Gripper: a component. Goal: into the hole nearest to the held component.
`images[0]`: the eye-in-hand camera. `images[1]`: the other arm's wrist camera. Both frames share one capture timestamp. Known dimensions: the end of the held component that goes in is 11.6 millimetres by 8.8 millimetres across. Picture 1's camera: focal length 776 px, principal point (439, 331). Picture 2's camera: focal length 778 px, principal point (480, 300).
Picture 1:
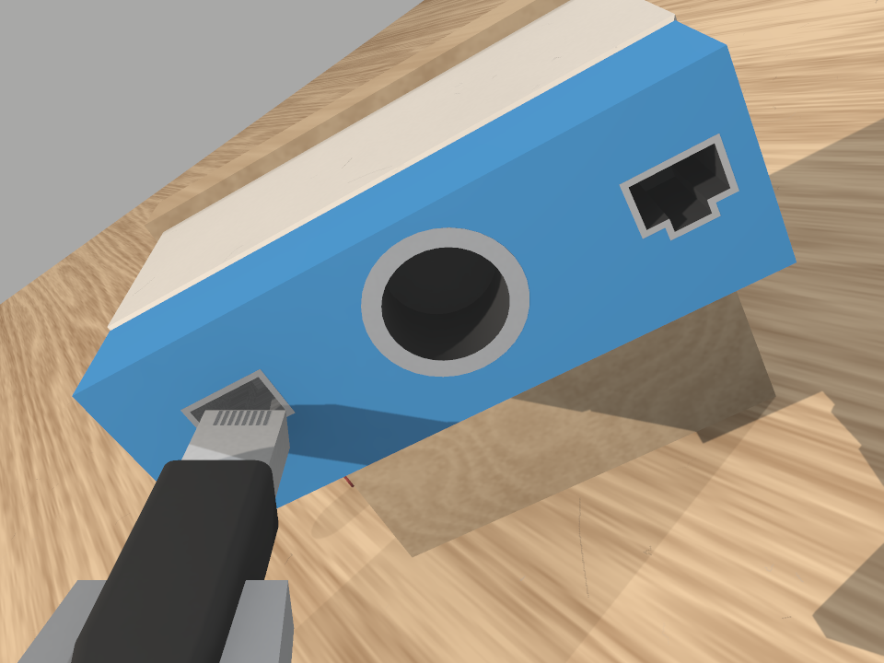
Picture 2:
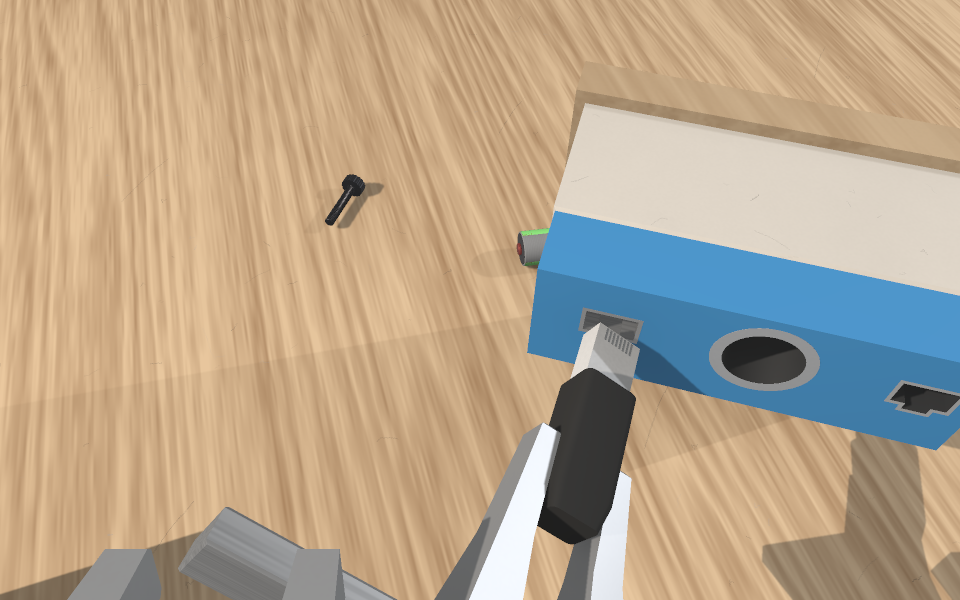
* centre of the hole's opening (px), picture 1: (238, 411)
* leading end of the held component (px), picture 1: (248, 428)
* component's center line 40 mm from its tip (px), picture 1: (162, 657)
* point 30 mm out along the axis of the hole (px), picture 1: (199, 565)
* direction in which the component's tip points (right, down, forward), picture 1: [0.00, -0.47, 0.88]
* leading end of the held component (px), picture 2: (611, 341)
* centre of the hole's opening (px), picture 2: (610, 325)
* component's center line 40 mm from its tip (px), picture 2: (572, 488)
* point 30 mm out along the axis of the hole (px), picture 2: (586, 436)
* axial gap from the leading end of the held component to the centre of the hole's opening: 3.0 mm
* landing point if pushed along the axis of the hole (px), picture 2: (613, 331)
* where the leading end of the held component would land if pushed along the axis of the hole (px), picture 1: (251, 416)
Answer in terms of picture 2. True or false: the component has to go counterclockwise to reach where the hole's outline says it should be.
True.
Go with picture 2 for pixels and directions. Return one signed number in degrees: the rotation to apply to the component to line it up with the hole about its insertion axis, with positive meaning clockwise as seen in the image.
-28.3
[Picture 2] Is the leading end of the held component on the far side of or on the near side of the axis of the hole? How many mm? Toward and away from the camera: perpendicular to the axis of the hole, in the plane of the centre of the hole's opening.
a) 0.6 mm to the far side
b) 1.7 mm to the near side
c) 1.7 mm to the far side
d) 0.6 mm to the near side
c
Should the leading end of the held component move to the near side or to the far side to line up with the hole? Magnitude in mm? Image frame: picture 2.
near side, 1.7 mm
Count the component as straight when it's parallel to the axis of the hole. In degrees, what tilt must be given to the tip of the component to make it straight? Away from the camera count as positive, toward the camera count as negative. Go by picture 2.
-4.2°
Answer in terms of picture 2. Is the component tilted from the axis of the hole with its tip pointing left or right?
right
